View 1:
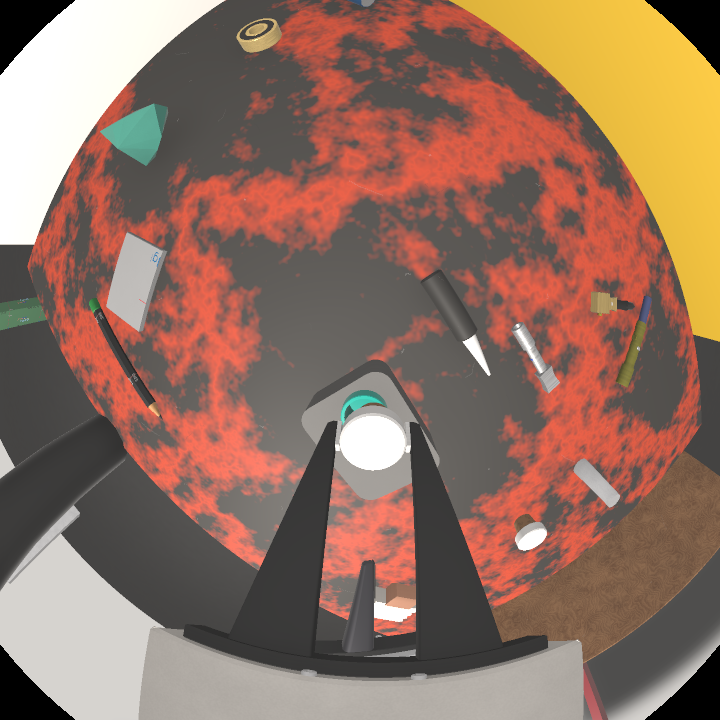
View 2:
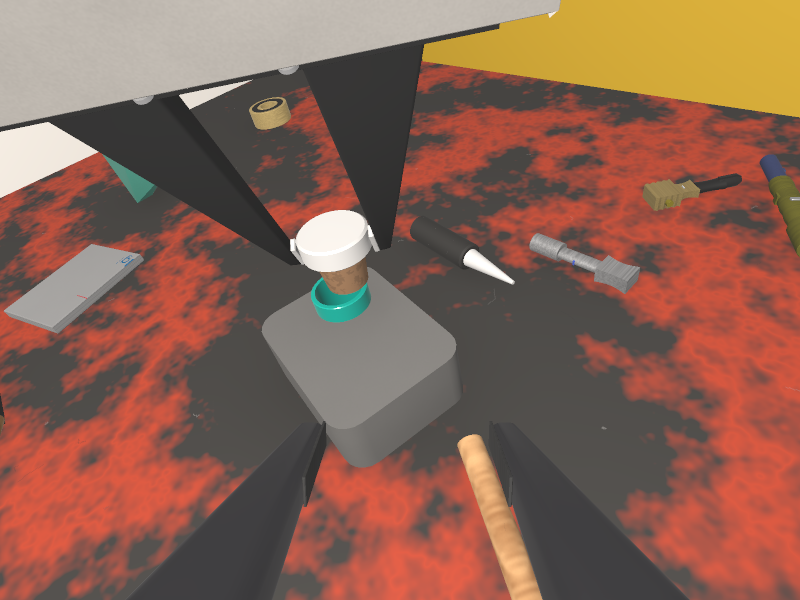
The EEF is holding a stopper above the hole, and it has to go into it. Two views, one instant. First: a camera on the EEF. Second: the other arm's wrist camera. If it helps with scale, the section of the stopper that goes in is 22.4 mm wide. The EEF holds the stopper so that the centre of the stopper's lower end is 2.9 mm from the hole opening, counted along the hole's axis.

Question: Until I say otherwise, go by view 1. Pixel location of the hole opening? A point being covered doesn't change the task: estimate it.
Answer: (364, 417)

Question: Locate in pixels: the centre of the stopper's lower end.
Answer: (373, 418)

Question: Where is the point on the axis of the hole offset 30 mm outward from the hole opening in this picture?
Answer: (361, 444)

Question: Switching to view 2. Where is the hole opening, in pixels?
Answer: (338, 288)

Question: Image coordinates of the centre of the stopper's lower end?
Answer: (348, 280)

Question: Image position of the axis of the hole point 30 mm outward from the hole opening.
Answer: (319, 236)

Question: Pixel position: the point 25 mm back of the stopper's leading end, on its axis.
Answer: (333, 237)

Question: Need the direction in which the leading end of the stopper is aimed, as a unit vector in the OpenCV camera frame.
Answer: [0.17, 0.72, 0.68]

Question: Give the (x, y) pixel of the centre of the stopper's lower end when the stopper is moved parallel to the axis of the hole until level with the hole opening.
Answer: (349, 284)

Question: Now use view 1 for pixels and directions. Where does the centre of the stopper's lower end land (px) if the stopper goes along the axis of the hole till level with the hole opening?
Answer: (373, 416)
